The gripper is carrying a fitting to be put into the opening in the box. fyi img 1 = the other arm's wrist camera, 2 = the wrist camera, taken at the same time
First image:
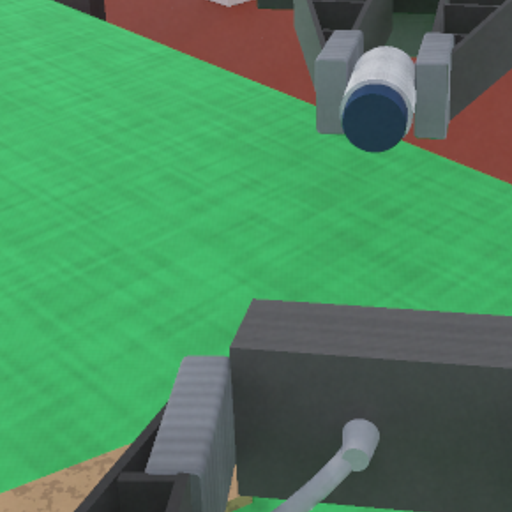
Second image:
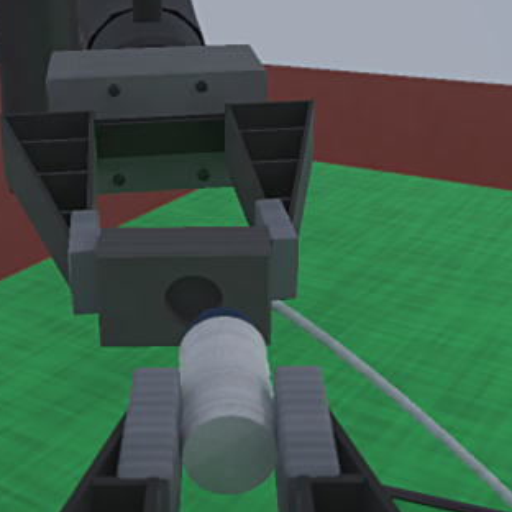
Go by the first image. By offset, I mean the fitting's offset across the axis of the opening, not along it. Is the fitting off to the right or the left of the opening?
It's off to the left.
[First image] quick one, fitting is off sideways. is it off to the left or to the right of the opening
to the left
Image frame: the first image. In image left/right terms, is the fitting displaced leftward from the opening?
Yes
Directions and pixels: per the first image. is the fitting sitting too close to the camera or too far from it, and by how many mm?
too close to the camera, 22.2 mm
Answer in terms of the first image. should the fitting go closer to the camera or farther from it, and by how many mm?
farther from the camera, 22.2 mm
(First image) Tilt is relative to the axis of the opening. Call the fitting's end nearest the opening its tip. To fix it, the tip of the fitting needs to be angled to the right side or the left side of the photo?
It needs to be angled to the left side.
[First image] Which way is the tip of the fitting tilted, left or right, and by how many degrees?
Right, 2 degrees
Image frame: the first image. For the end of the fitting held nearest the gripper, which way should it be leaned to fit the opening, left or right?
right
